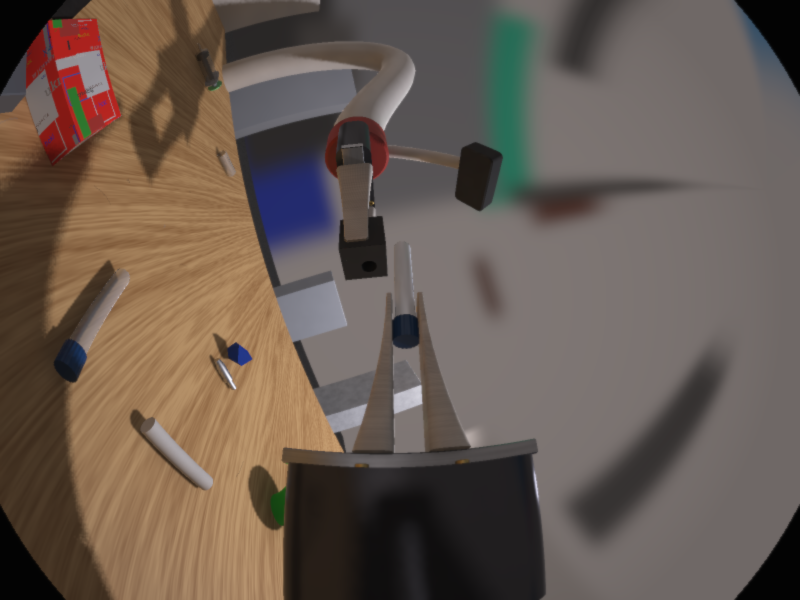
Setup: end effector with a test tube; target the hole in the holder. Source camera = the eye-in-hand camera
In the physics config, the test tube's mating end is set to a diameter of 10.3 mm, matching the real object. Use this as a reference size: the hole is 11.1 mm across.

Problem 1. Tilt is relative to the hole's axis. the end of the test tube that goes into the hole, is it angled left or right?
right

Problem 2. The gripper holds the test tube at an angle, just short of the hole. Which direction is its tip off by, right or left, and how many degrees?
Right, 5.3 degrees

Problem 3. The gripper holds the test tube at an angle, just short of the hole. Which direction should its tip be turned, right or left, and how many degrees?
Left, 5.3 degrees

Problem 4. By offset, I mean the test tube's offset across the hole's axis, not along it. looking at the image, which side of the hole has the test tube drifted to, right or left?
right

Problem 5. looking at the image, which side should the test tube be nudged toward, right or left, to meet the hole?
left

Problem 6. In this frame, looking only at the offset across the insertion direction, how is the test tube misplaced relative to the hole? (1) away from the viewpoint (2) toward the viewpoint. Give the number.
2

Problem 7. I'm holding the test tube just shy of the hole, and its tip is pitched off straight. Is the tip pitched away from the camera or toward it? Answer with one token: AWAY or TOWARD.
AWAY

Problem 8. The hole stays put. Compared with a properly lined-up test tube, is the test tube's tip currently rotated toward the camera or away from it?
The tip is rotated 3.3° away from the camera.

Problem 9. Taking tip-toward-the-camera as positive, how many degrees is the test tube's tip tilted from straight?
-3.3 degrees
